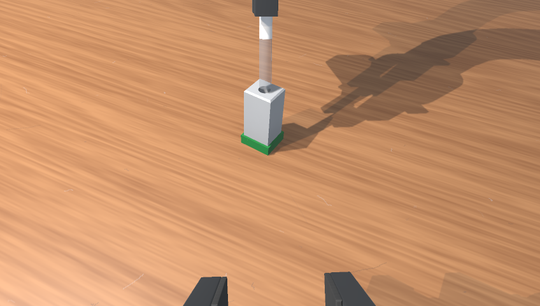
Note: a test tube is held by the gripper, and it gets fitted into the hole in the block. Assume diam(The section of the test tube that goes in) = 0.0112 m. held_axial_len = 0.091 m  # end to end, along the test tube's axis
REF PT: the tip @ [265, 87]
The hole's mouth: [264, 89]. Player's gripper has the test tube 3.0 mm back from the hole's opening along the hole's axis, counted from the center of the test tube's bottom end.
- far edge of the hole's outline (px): [264, 86]
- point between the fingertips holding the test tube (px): [264, 14]
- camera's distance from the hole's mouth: 33.8 cm
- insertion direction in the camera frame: [-0.05, 0.70, 0.71]
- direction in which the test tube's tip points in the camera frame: [-0.01, 0.89, 0.46]
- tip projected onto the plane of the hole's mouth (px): [265, 90]

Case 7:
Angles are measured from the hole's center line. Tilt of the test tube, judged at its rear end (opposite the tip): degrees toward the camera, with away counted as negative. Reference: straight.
-18°

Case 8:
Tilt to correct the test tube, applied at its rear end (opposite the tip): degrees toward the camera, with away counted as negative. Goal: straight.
18°

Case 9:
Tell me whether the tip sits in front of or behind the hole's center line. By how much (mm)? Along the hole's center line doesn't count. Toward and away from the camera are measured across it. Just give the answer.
in front, 1 mm

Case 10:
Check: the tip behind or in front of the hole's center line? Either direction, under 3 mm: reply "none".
none
